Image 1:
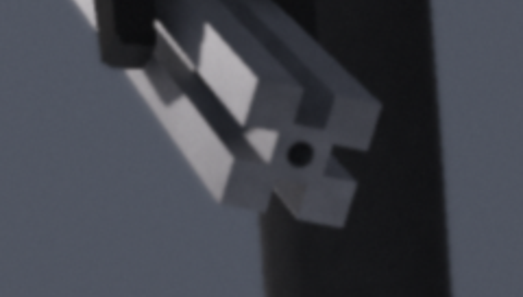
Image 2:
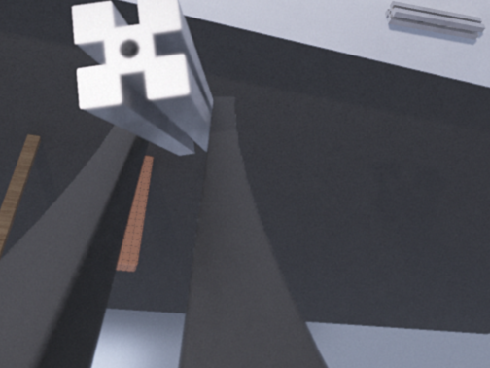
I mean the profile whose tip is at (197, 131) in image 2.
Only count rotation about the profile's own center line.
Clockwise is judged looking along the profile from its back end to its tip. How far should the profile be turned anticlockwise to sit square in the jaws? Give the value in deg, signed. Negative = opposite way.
-8
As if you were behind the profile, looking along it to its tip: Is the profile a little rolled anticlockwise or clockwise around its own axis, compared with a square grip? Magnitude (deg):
8° anticlockwise
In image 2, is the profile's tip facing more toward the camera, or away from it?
away
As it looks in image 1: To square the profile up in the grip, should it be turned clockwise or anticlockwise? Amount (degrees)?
8° anticlockwise
